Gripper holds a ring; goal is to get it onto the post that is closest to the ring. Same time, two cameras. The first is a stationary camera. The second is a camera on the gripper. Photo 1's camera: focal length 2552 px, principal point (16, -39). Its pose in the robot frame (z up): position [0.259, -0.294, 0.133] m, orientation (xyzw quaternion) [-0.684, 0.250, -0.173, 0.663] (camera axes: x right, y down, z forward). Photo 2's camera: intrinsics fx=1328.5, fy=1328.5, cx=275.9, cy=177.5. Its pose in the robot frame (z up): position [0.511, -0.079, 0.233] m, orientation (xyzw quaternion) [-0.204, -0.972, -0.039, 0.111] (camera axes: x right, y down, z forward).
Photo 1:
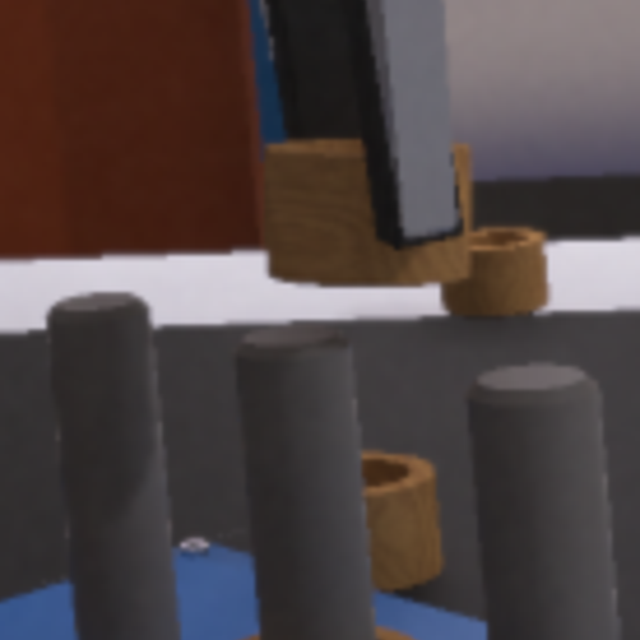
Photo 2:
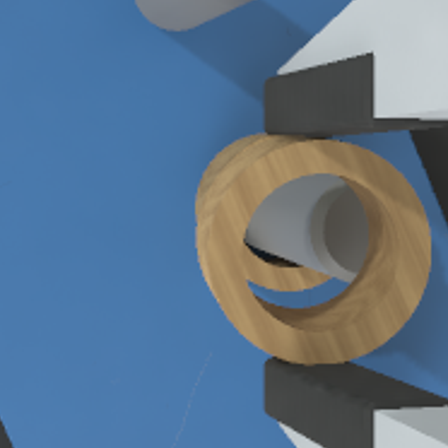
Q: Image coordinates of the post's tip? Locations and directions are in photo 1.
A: (291, 335)
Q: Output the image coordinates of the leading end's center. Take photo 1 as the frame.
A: (368, 275)
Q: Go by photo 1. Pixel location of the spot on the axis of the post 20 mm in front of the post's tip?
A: (277, 180)
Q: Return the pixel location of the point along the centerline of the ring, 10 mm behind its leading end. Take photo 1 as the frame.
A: (367, 197)
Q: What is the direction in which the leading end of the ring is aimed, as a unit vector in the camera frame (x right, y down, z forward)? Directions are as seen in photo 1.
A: [0.01, 1.00, 0.00]
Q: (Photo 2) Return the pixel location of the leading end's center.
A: (298, 236)
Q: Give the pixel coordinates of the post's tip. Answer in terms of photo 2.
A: (366, 230)
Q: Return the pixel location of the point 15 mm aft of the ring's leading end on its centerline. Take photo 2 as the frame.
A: (319, 251)
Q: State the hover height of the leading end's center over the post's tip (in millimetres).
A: 6.3 mm
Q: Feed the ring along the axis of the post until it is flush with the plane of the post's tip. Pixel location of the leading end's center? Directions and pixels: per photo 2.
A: (286, 233)
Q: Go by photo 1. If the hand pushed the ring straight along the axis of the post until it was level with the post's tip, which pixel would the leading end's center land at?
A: (372, 323)
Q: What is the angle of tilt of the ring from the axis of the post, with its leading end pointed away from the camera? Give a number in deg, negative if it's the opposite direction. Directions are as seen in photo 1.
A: -4
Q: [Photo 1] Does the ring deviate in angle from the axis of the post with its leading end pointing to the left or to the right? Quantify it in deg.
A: left, 4°
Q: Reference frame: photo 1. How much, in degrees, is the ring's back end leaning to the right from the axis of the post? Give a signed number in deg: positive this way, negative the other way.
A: 4
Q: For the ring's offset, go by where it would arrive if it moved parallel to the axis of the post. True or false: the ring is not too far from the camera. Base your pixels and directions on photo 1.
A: False
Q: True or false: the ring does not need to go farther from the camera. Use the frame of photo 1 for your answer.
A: True
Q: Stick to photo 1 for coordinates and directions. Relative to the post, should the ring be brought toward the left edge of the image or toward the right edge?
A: It should be brought toward the left edge.
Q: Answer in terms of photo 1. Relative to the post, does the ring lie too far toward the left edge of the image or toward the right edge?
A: It lies too far toward the right edge.
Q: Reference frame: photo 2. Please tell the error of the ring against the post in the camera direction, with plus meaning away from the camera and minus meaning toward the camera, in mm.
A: -10.6 mm
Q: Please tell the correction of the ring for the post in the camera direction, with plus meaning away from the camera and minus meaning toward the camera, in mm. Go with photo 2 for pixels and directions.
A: +10.6 mm
